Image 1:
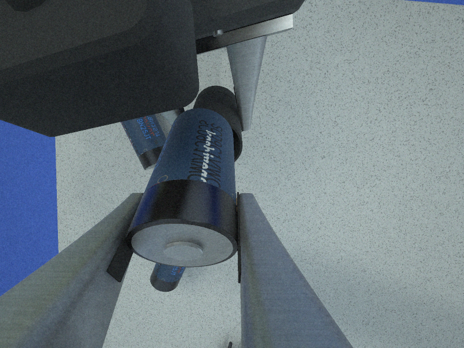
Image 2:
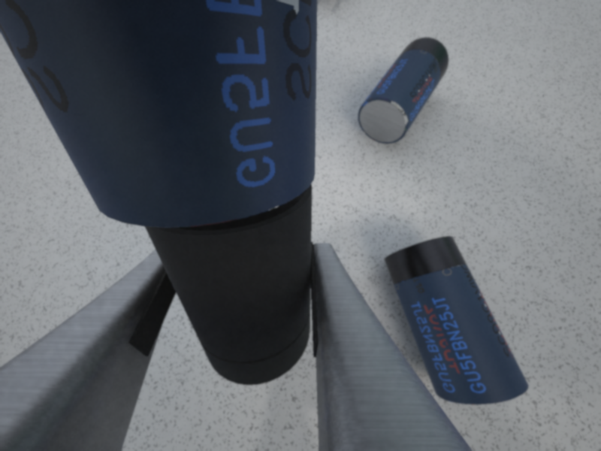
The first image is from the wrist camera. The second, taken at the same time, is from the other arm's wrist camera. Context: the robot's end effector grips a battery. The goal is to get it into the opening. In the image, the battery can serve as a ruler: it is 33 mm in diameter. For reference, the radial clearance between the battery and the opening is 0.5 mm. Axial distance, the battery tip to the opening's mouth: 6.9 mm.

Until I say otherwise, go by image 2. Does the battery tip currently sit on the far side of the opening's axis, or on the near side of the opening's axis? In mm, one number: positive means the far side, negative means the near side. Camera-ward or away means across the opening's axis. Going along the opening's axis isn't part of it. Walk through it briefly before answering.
Image 2: tip at (217, 176), opening at (230, 187)
Image 1: tip at (202, 137), opening at (212, 146)
Let g be the gap along the axis, d the offset away from image 2's camera, and s the offset to the right in image 2
s ≈ -2.1 mm
In image 2 it looks 2.0 mm out along the axis: 0.92 g + 0.39 d + 0.01 s = 2.0
In image 1 it looks -5.8 mm across the axis (right is positive): 0.67 d - 0.74 s = -5.8
Solving: g = 6.8 mm, d = -11.0 mm
Answer: -11.0

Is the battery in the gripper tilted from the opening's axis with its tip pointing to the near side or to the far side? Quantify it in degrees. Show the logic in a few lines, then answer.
Tip at (217, 176)
20 mm back along its center line: (182, 19)
If it were straight, that would be at (180, 18)
The difference has a component of 1.0 px to the far side
At about 1.46 px/mm, that's 1.0 / 1.46 = 0.7 mm
Its tail end leans asin(0.7 / 20) = 2° that way, so its tip points to the near side
Answer: 2° to the near side

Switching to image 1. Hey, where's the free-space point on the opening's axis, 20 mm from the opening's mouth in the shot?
(209, 167)

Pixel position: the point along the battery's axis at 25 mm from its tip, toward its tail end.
(197, 168)

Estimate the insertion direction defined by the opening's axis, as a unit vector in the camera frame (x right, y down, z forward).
[-0.01, -0.69, 0.73]

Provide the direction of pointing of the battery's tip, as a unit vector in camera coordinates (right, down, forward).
[-0.02, -0.71, 0.70]

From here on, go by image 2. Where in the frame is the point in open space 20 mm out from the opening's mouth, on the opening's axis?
(209, 82)

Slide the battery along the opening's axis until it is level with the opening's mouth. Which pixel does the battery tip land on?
(225, 212)

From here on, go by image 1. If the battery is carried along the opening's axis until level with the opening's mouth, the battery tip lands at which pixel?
(204, 131)
